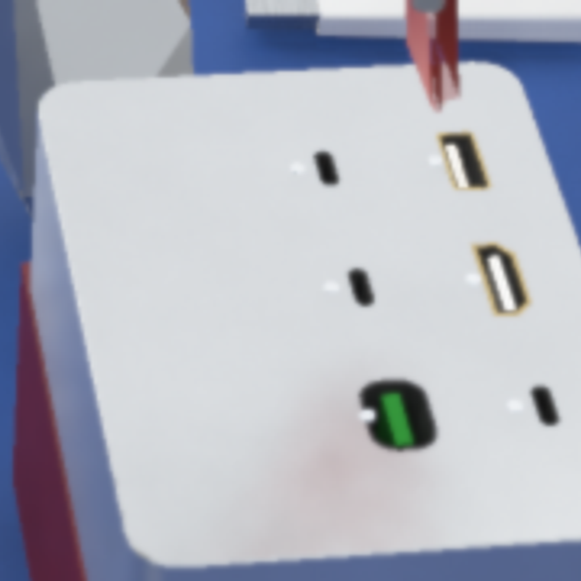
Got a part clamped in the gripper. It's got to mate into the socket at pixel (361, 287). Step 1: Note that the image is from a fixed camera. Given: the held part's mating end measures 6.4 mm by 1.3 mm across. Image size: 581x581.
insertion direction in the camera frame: [-0.04, 0.63, 0.78]
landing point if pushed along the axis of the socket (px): (408, 254)
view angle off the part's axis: 47.4 deg
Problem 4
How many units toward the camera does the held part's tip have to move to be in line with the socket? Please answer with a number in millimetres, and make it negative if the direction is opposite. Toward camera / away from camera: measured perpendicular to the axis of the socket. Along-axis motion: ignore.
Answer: +8.4
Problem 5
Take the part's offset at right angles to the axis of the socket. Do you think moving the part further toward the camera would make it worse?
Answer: No
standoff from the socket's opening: 26.8 mm
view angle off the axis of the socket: 49.9 deg
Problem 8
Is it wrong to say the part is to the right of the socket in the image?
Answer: No
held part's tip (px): (433, 100)
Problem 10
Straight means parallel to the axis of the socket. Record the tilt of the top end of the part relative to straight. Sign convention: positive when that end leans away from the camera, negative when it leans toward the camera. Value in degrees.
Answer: -6.2°
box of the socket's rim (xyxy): [350, 270, 372, 304]
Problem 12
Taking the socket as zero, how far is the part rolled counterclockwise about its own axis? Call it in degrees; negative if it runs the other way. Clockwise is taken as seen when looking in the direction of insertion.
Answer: +2.9
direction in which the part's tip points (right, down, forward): [0.11, 0.56, 0.82]
